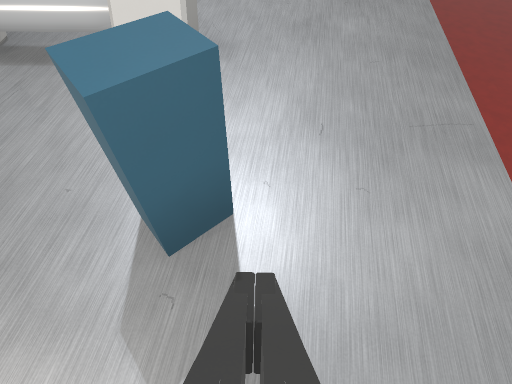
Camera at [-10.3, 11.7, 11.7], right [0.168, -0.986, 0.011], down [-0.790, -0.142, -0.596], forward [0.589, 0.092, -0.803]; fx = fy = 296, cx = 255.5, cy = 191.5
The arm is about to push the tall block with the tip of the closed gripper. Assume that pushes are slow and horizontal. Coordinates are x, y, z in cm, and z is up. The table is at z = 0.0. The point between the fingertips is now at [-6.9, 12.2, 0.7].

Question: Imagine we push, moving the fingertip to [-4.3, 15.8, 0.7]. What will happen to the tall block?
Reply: It slides, and turns clockwise by about 30° (seen from above).

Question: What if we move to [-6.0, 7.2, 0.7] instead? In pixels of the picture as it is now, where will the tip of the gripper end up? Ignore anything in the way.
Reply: [389, 292]

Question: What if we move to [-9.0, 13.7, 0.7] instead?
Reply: [197, 350]

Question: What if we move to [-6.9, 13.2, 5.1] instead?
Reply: [215, 231]
